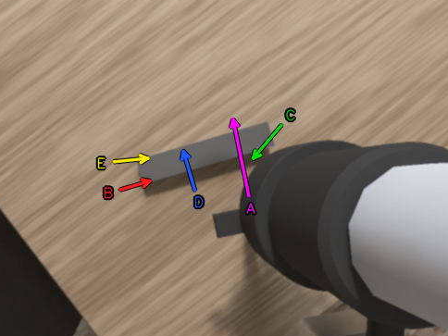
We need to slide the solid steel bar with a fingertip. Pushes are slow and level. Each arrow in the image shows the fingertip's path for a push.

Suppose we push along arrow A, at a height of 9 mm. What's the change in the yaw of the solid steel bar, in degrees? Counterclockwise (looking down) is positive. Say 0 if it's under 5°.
32
